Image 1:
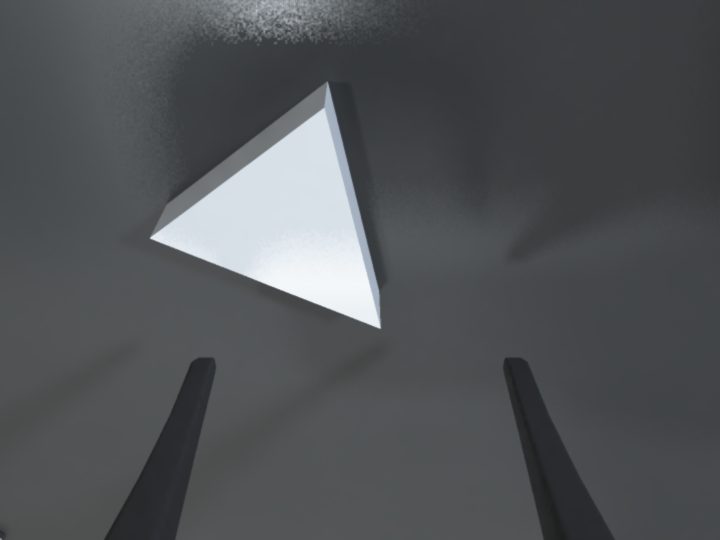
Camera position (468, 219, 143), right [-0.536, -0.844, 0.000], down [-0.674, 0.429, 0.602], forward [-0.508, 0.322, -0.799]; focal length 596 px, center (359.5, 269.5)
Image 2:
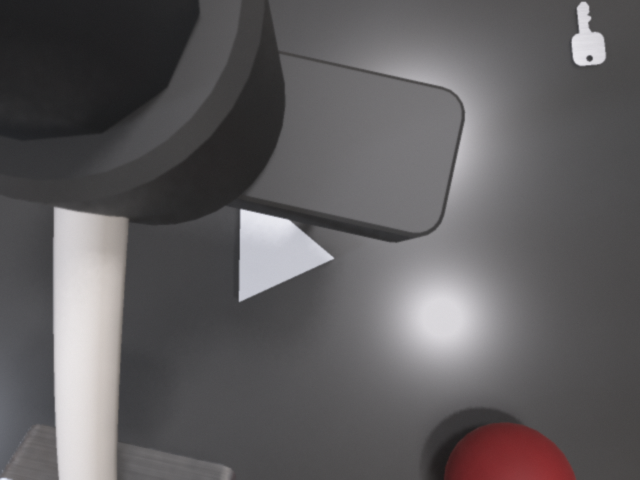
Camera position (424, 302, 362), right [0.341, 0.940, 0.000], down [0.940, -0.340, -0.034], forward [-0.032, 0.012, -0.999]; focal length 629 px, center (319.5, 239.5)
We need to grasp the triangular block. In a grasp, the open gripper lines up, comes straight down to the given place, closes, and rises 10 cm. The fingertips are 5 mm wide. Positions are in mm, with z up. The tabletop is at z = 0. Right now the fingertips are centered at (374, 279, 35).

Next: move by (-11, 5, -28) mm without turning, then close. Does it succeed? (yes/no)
no
